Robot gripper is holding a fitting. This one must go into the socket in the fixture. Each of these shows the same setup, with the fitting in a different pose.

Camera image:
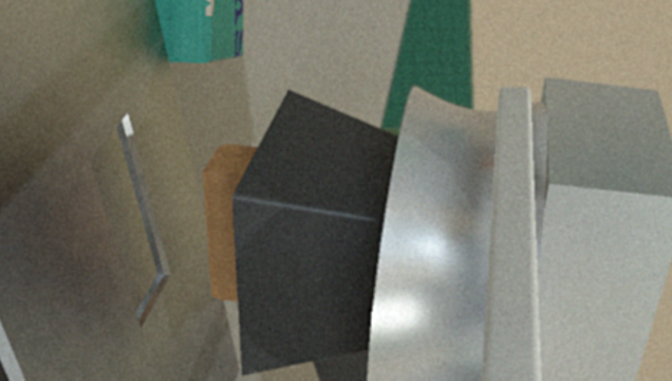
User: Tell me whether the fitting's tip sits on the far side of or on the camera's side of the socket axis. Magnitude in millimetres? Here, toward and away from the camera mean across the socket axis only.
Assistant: 14.3 mm to the far side
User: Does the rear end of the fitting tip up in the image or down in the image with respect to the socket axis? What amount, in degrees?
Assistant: 5 degrees down
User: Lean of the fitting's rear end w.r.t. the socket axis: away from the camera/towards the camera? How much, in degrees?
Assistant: 4 degrees away
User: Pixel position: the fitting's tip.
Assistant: [214, 222]

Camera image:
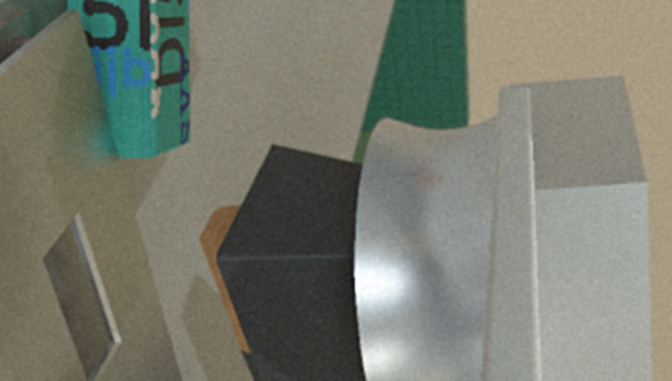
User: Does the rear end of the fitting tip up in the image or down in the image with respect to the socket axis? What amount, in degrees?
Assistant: 4 degrees up
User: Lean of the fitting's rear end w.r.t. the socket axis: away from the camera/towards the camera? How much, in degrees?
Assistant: 5 degrees towards
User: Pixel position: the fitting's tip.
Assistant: [228, 282]

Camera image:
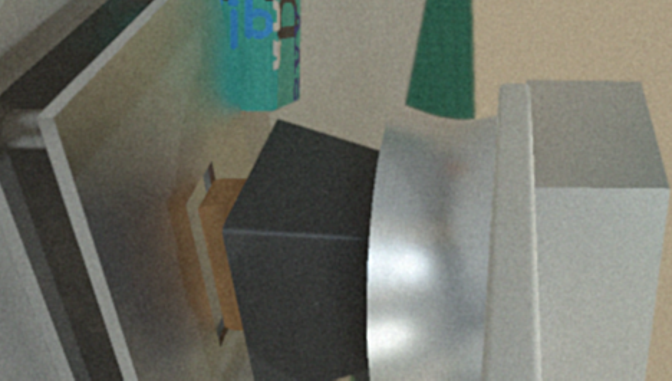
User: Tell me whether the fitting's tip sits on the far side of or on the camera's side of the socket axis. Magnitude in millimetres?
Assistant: 0.0 mm
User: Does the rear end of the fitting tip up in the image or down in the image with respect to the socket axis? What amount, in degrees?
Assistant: 0 degrees
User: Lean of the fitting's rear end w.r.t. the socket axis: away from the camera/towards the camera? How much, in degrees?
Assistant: 0 degrees
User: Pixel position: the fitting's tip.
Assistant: [219, 256]

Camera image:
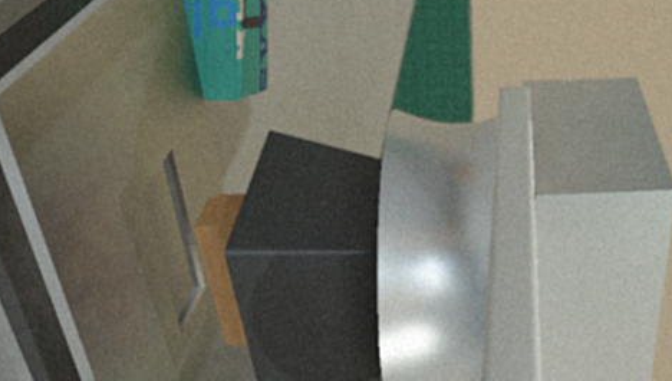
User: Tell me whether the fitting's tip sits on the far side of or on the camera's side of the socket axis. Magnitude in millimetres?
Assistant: 2.1 mm to the camera's side
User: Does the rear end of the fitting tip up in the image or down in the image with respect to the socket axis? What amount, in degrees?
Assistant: 3 degrees up
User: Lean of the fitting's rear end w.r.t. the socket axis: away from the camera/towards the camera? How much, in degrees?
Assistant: 2 degrees away
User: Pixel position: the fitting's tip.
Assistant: [216, 272]

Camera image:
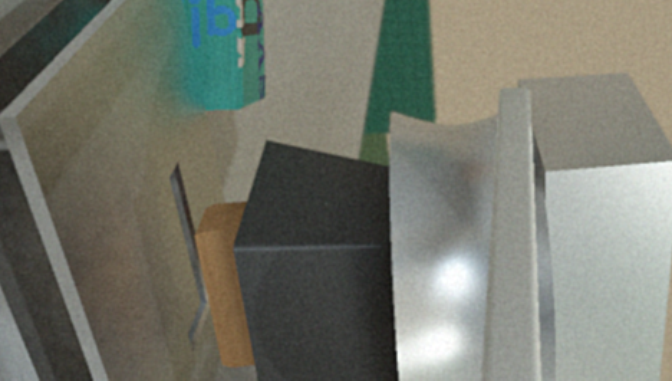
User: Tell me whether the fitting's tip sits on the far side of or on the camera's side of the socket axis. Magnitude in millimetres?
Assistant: 2.4 mm to the camera's side
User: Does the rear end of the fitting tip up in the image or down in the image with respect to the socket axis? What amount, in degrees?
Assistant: 3 degrees up
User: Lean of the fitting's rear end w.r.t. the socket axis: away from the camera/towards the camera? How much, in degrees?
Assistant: 3 degrees away
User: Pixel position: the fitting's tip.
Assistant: [213, 288]

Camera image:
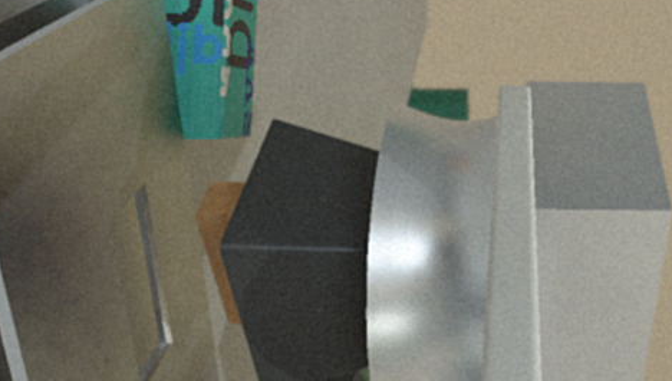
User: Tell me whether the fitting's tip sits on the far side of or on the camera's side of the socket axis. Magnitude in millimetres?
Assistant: 7.1 mm to the far side
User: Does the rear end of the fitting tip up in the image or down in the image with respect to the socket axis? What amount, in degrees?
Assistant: 0 degrees
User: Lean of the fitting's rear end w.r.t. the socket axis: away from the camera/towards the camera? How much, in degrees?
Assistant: 0 degrees
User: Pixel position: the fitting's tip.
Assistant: [219, 255]
